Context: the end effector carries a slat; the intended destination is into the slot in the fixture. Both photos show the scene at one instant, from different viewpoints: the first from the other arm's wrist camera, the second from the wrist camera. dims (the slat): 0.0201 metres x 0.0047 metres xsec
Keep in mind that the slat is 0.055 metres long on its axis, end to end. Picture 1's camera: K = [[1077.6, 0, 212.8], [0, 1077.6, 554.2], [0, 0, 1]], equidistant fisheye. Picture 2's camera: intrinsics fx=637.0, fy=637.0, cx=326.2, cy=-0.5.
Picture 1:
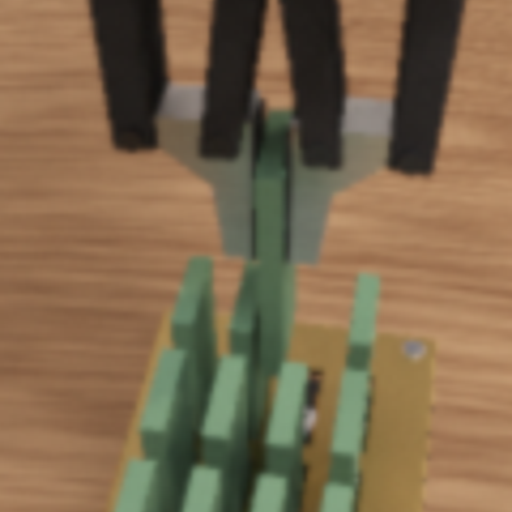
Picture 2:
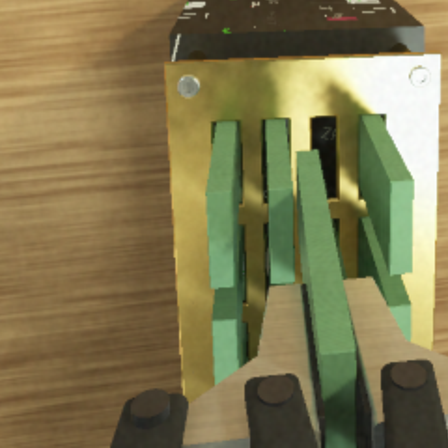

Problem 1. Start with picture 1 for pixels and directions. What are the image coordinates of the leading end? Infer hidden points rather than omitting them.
(279, 341)

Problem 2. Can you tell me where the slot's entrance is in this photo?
(302, 404)

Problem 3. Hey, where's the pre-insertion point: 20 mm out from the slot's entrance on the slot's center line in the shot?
(305, 343)

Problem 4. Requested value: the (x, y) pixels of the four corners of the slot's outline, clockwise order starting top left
(295, 367), (322, 370), (310, 444), (281, 440)

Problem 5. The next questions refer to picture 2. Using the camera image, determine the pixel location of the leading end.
(307, 192)

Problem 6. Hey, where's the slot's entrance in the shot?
(324, 159)

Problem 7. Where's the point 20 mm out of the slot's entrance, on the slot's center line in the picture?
(334, 199)

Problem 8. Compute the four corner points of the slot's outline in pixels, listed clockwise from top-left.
(311, 118), (337, 117), (337, 199), (312, 201)

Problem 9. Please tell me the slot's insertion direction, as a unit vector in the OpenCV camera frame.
[-0.11, -0.19, 0.98]

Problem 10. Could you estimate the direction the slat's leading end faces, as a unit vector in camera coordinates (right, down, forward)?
[-0.10, -0.25, 0.96]

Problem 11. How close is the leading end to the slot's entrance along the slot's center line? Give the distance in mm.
18.4 mm

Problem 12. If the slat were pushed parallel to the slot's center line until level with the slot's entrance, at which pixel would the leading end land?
(301, 155)

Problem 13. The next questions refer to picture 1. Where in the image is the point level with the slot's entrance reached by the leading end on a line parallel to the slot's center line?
(278, 397)

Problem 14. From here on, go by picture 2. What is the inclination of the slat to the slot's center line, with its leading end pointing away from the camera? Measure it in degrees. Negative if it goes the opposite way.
-4

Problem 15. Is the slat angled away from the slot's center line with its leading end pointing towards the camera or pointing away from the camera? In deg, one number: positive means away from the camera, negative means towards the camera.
-4

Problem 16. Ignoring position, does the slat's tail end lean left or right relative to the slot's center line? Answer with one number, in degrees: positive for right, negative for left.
-1

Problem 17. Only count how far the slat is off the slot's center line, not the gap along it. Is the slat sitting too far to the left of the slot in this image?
Yes

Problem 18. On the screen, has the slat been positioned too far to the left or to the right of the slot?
It has been positioned too far to the left.
